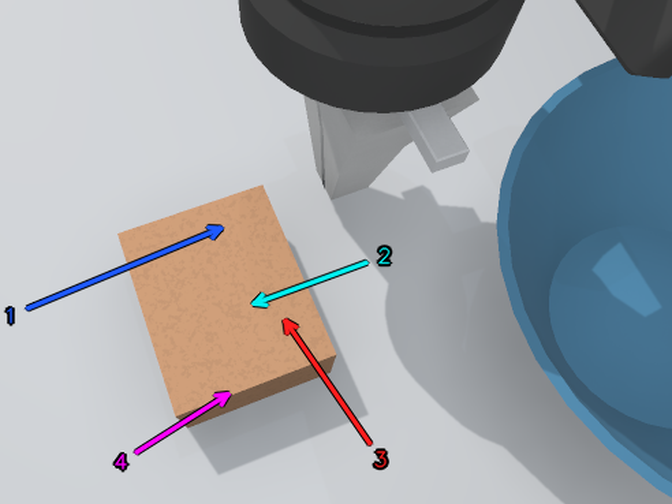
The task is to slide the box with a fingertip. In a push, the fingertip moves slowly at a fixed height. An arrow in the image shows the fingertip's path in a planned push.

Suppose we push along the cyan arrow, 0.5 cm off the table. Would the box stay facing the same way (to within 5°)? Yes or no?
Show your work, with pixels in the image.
The push goes from (366, 262) to (254, 303).
In the image, it goes mostly left.
The center of mass is at (225, 304). Projected to the push's height, it's at (227, 312).
The push's line passes through the center of mass.
Pushing left, through the center of mass, slides it with almost no turn.
Answer: Yes
